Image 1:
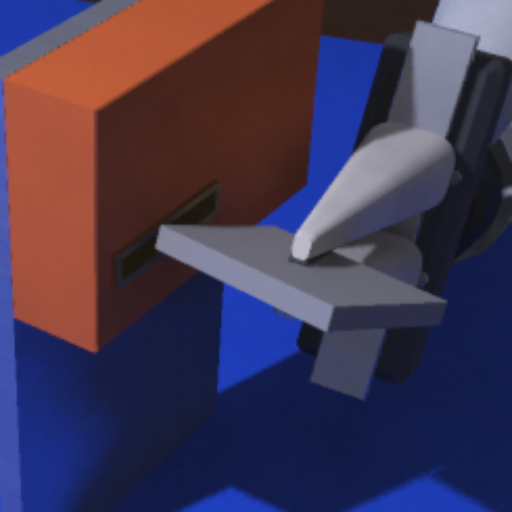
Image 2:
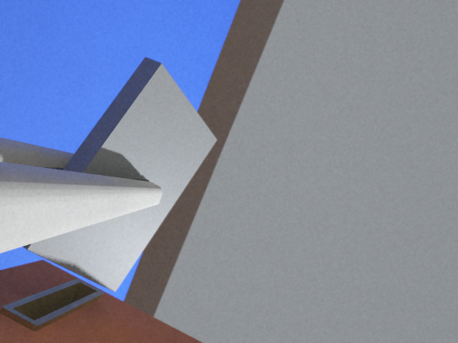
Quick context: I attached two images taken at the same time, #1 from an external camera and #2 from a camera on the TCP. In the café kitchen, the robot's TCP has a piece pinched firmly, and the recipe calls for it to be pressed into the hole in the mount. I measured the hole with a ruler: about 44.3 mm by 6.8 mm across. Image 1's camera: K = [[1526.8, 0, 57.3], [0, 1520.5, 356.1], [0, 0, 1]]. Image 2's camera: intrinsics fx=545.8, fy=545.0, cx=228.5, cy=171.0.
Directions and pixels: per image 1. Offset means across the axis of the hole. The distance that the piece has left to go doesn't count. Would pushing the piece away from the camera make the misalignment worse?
Yes
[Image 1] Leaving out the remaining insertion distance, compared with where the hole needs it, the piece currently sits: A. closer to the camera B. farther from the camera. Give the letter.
B
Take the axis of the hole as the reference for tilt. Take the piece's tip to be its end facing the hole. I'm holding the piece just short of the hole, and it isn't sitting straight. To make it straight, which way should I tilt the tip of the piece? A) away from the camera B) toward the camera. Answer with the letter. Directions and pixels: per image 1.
B
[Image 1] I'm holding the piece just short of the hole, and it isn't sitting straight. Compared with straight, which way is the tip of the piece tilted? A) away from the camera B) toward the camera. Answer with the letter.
A
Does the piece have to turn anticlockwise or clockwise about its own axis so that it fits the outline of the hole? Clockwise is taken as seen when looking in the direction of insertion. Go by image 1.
Anticlockwise
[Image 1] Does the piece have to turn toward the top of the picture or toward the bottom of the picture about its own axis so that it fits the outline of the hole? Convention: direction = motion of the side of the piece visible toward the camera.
Down
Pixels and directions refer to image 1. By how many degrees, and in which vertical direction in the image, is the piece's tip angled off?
3° up
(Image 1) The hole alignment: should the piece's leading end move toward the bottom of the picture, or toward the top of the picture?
Down
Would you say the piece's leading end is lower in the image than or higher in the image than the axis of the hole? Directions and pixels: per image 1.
Higher
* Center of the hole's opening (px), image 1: (170, 234)
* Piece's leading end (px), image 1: (216, 236)
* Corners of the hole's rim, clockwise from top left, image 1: (121, 259), (216, 189), (215, 210), (121, 281)
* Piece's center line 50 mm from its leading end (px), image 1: (356, 301)
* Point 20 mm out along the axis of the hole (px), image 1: (233, 258)
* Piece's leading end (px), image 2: (69, 268)
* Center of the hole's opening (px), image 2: (60, 298)
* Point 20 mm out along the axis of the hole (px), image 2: (88, 238)
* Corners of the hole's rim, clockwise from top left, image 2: (12, 308), (80, 282), (97, 291), (34, 320)
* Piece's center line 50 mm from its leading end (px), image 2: (166, 129)
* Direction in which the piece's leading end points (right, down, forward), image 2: [-0.53, 0.82, -0.21]
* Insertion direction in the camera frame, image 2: [-0.42, 0.91, 0.01]
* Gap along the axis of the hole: 11.0 mm
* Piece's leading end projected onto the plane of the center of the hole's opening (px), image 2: (53, 303)
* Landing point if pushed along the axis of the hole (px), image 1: (182, 223)
